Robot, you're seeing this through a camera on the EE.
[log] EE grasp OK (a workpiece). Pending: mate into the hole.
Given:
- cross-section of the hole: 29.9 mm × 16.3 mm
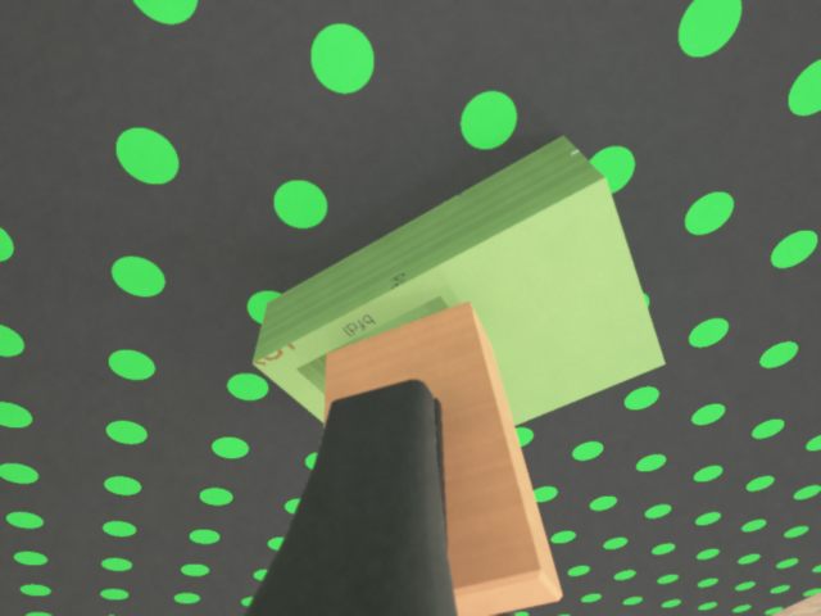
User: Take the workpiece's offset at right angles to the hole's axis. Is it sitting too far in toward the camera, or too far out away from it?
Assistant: Too far in toward the camera
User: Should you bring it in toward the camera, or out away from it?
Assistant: Out away from it
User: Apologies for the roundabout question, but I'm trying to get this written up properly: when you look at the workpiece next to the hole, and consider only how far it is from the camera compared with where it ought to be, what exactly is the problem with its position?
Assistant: It's too close to the camera
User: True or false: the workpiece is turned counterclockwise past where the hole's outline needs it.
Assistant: False
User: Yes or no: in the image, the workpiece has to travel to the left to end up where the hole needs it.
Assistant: Yes
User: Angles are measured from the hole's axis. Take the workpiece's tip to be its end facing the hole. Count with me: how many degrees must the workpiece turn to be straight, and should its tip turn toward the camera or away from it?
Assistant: 6 degrees, away from the camera.
